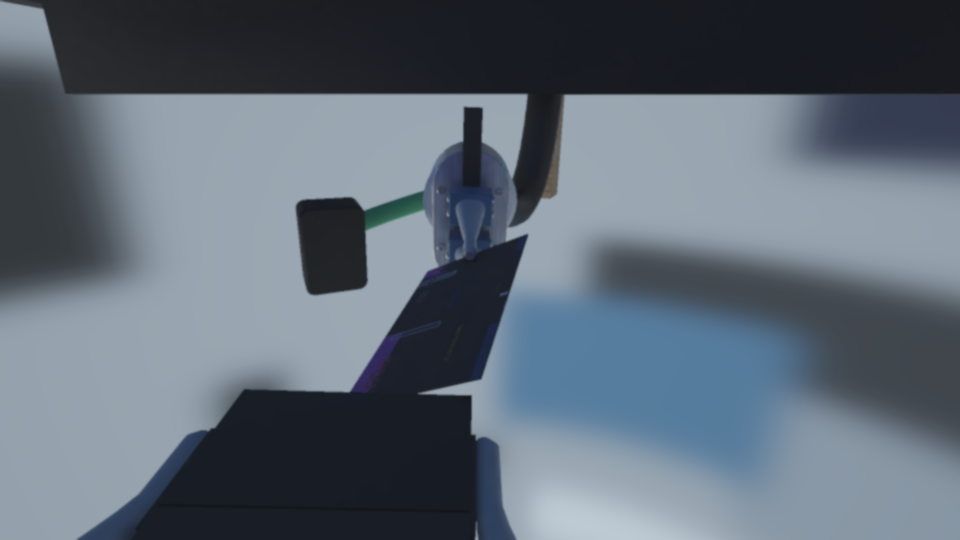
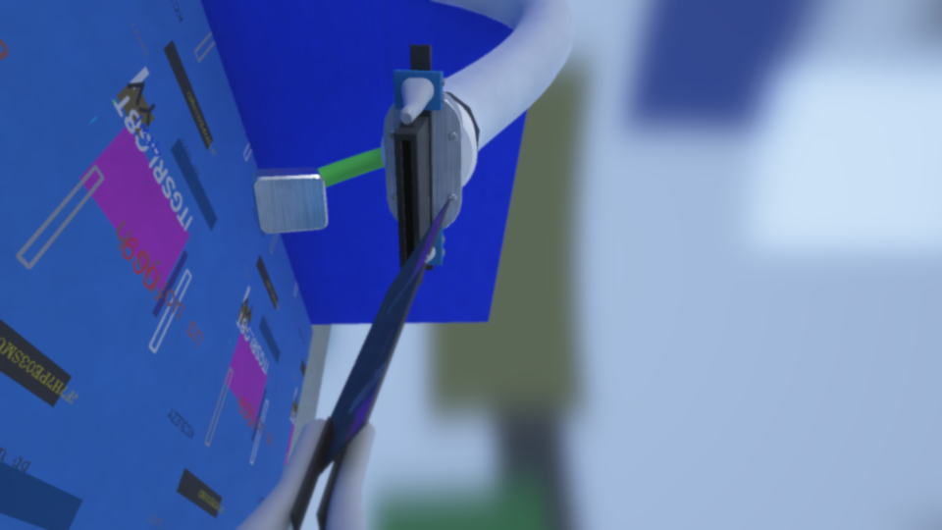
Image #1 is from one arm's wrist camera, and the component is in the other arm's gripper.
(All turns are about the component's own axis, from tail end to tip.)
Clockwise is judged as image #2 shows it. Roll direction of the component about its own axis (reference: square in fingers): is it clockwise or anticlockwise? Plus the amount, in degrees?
29° clockwise
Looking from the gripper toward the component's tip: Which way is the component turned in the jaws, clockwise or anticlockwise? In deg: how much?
29° clockwise
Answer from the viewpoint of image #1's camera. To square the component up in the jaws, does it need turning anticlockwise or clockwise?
clockwise
